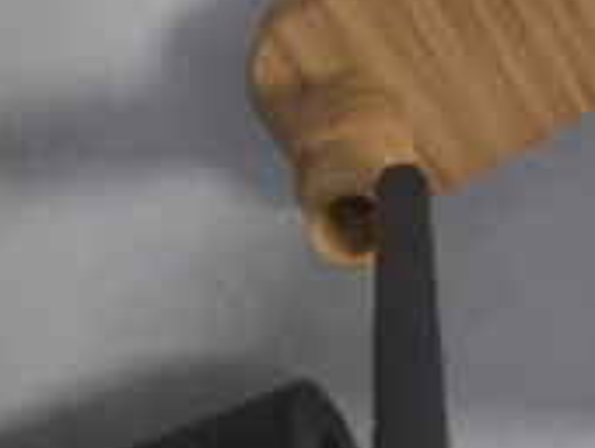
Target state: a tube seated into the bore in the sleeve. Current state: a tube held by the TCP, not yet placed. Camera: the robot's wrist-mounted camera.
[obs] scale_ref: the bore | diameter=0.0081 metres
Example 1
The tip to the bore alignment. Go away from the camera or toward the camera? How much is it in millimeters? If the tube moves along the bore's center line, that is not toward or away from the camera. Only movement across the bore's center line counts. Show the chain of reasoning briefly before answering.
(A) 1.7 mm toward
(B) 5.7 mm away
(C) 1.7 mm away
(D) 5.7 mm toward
Tip at [402, 187], bore at [353, 227]
Gap along the axis ≈ 1.2 mm
Pushed straight in, it lands at [402, 183]
Its miss has a component of 43.6 px toward the camera
Scale that way ≈ 7.69 px/mm
Offset = 43.6 / 7.69 = 5.7 mm
Answer: B
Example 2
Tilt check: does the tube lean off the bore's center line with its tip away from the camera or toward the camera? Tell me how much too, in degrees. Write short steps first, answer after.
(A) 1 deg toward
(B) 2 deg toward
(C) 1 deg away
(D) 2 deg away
If it were straight, the tube would be seen about 23° from end-on
It's seen about 22° from end-on
Its rear end leans 23 - 22 = 1° toward the camera, so its tip points away from the camera
Answer: C
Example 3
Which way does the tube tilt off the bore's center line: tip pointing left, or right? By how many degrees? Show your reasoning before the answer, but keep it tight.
Tip at [402, 187]
50 mm back along its center line: [409, 406]
If it were straight, that would be at [415, 421]
The difference has a component of 5.9 px left
At about 11.83 px/mm, that's 5.9 / 11.83 = 0.5 mm
Its rear end leans asin(0.5 / 50) = 1° that way, so its tip points right
Answer: Right, 1 deg
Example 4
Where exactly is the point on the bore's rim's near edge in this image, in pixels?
[352, 196]
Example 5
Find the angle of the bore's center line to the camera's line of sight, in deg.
25 deg
